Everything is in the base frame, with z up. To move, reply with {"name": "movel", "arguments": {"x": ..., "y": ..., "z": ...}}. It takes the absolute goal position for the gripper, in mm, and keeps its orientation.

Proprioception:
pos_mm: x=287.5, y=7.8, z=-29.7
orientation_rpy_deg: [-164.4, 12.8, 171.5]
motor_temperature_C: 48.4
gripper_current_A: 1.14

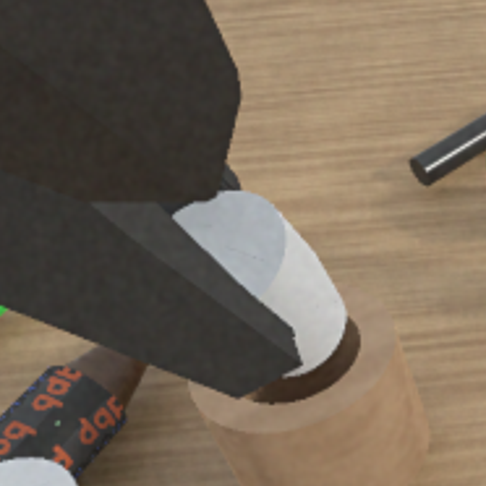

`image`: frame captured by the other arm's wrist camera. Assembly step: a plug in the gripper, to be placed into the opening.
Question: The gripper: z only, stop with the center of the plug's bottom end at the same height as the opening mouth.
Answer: {"name": "movel", "arguments": {"x": 287.5, "y": 7.8, "z": -35.6}}
